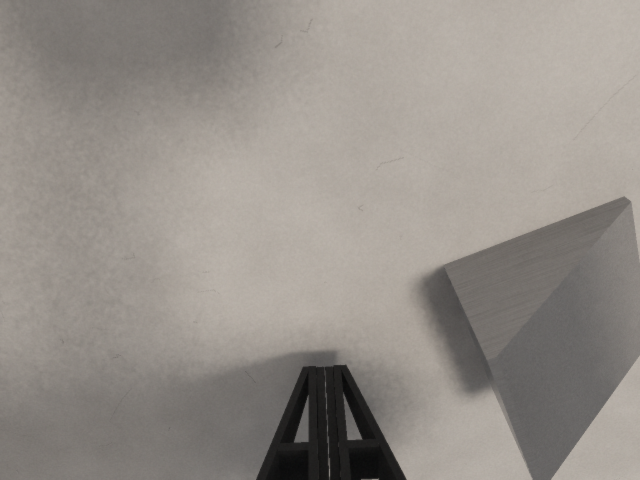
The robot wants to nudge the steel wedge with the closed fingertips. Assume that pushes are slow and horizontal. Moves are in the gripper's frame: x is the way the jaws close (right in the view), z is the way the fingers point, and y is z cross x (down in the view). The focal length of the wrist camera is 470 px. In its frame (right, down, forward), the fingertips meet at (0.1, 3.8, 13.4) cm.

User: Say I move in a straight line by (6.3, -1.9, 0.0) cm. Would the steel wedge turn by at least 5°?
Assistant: Yes.
